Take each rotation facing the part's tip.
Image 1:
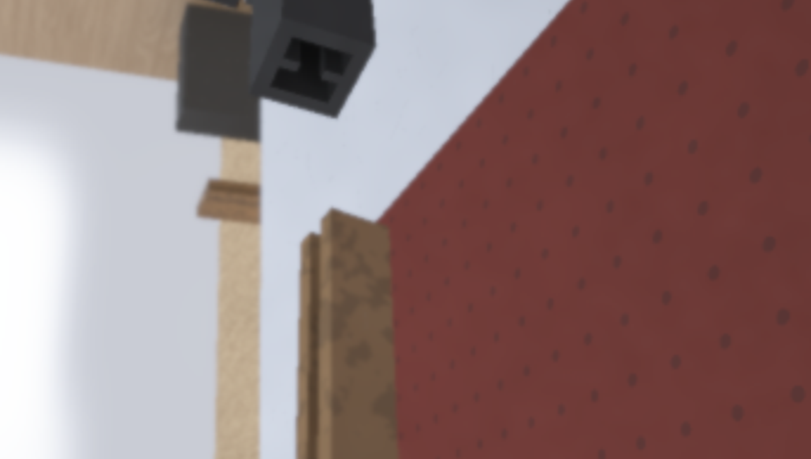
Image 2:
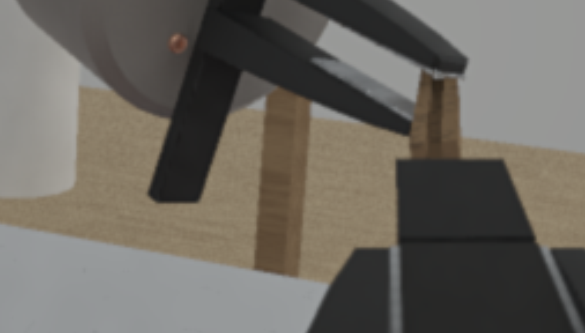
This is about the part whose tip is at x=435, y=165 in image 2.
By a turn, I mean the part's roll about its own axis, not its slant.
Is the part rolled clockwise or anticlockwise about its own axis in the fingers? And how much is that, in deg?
anticlockwise, 26°

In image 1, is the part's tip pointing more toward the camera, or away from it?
away
